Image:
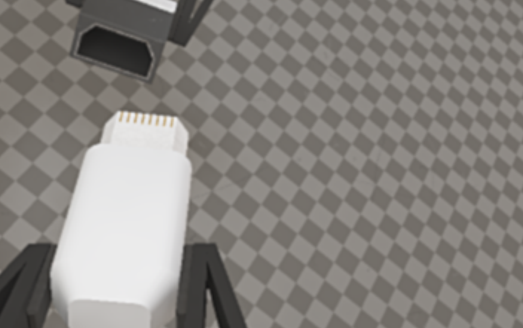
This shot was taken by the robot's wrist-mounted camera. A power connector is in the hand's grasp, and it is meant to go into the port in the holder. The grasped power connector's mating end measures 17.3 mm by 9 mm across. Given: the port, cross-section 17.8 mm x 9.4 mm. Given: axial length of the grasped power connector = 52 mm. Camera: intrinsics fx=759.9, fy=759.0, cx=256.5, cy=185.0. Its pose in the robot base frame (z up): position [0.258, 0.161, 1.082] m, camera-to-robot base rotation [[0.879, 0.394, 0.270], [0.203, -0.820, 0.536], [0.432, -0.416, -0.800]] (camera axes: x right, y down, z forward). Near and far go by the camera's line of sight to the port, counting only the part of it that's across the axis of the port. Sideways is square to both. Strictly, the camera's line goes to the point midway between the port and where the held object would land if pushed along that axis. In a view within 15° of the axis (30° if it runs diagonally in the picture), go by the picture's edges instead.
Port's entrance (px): [116, 50]
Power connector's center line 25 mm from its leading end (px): [131, 207]
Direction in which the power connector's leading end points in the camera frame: [0.00, -0.63, 0.78]
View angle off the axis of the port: 30.3°
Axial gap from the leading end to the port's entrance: 29.1 mm
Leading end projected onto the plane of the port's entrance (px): [164, 64]

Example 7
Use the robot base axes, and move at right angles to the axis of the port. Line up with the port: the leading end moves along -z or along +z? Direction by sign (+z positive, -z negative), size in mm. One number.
-2.0

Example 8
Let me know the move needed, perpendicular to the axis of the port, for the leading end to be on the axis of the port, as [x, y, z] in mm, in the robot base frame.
[-11.7, -0.8, -2.0]

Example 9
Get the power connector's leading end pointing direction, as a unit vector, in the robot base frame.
[-0.03, 0.93, -0.36]

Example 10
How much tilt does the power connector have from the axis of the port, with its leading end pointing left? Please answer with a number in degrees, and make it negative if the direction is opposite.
+2.0

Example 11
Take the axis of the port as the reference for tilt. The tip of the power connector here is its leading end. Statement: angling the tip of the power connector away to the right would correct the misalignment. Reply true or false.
true

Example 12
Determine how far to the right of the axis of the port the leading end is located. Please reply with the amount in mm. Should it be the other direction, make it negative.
+11.9

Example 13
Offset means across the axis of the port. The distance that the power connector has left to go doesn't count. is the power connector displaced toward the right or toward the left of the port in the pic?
toward the right

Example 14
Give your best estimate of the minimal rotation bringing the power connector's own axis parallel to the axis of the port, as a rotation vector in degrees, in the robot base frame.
[0, -1, -2]

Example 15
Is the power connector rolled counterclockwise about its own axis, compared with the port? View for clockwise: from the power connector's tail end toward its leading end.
Yes

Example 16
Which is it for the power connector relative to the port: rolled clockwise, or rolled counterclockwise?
Counterclockwise

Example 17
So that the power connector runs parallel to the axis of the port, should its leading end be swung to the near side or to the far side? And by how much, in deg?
0.0°
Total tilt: 2.0°
